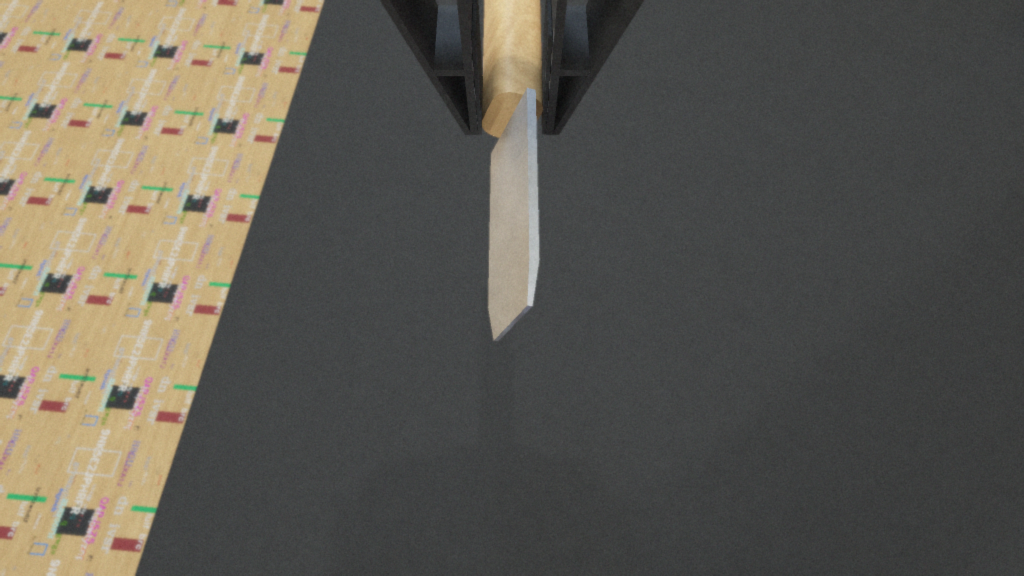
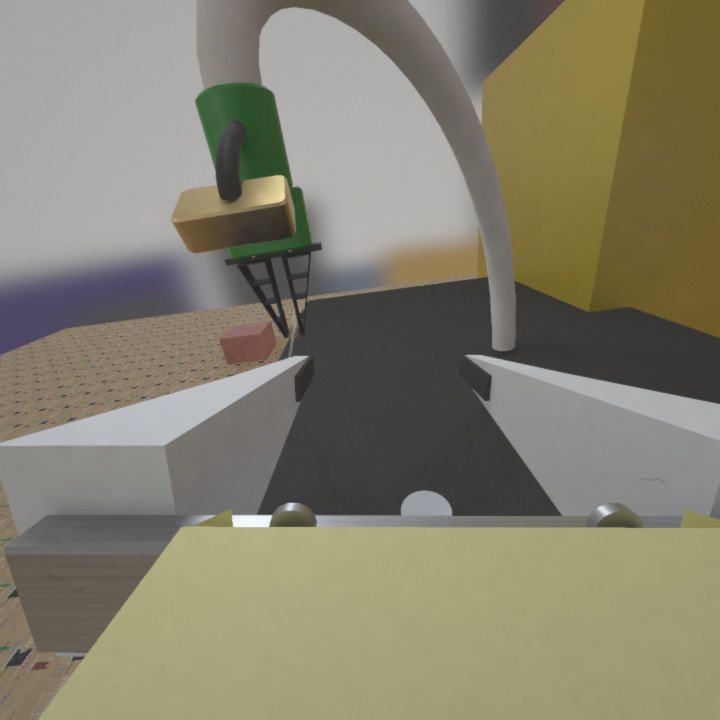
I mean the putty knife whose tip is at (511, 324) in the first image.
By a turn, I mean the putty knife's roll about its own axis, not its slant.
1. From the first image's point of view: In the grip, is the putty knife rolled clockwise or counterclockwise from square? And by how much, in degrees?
Clockwise, 20°
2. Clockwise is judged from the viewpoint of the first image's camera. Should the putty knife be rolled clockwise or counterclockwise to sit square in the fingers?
Counterclockwise
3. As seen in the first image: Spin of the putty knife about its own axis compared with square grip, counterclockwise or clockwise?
Clockwise
